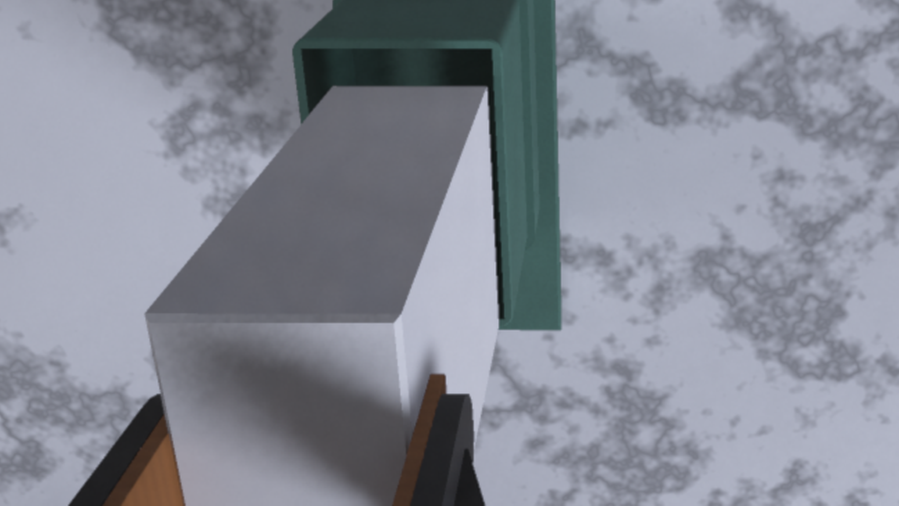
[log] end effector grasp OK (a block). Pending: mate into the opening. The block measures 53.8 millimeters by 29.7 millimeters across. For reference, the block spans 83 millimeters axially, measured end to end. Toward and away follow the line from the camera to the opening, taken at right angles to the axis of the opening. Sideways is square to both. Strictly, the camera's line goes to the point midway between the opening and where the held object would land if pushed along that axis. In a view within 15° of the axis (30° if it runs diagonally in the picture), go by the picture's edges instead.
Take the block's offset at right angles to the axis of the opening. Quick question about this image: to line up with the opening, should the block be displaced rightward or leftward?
It should be displaced leftward.

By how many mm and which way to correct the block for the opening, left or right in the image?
3.8 mm left
